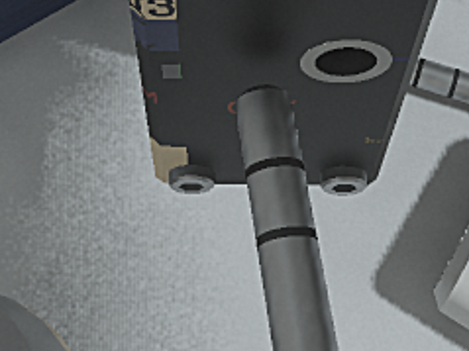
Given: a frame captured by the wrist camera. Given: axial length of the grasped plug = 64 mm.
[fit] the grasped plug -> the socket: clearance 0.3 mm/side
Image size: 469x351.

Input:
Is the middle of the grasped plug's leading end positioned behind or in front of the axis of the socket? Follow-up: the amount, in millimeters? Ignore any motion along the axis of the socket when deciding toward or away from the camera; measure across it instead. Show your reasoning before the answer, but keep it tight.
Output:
Tip at [261, 93], socket at [345, 61]
Gap along the axis ≈ 2.7 mm
Pushed straight in, it lands at [260, 71]
Its miss has a component of 6.6 px away from the viewer
Scale that way ≈ 4.09 px/mm
Offset = 6.6 / 4.09 = 1.6 mm
Answer: Behind, 1.6 mm
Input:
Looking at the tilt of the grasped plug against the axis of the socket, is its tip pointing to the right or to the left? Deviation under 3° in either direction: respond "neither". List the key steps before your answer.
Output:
Tip at [261, 93]
20 mm back along its center line: [291, 270]
If it were straight, that would be at [266, 270]
The difference has a component of 24.9 px to the right
At about 9.84 px/mm, that's 24.9 / 9.84 = 2.5 mm
Its back end leans asin(2.5 / 20) = 7° that way, so its tip points to the left
Answer: Left
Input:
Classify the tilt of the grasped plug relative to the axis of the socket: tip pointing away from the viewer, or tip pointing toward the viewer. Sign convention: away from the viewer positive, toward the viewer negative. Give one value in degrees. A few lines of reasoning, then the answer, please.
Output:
If it were straight, the grasped plug would be seen about 64° from end-on
It's seen about 65° from end-on
Its back end leans 65 - 64 = 1° away from the viewer, so its tip points toward the viewer
Answer: -1
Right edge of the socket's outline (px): [377, 60]
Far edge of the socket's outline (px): [345, 75]
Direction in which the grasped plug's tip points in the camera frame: [-0.10, -0.83, 0.55]
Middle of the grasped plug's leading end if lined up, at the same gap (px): [347, 83]
